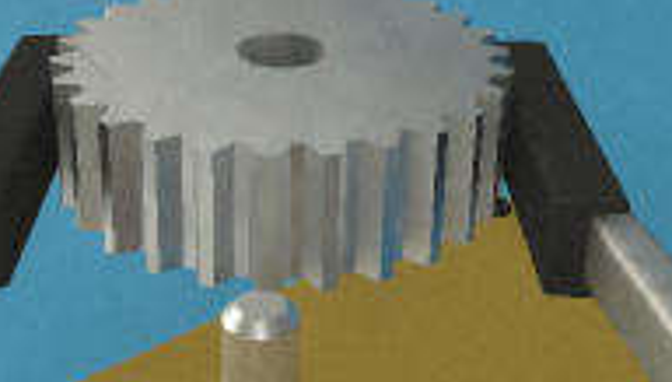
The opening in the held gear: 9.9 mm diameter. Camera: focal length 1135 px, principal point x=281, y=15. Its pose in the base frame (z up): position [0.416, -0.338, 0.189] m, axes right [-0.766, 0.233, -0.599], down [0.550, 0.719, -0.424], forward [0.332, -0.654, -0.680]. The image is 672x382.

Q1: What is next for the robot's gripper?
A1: Move the held gear 2 mm left. Then push it straight on.
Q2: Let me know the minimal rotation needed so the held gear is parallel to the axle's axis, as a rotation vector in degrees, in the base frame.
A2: [0, 0, 0]
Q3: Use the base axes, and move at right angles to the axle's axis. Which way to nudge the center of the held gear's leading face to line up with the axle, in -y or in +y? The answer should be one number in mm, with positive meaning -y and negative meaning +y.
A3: 0
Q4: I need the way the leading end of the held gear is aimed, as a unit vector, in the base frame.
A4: [0.64, 0.44, -0.63]
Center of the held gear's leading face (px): x=280, y=165
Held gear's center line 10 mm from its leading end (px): x=281, y=84
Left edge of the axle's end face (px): x=235, y=304
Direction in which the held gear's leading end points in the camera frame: [-0.01, 0.94, 0.35]
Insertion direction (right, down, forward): [-0.01, 0.94, 0.35]
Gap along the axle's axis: 18 mm
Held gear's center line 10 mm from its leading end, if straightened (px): x=281, y=84
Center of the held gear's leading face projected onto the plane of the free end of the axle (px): x=279, y=302
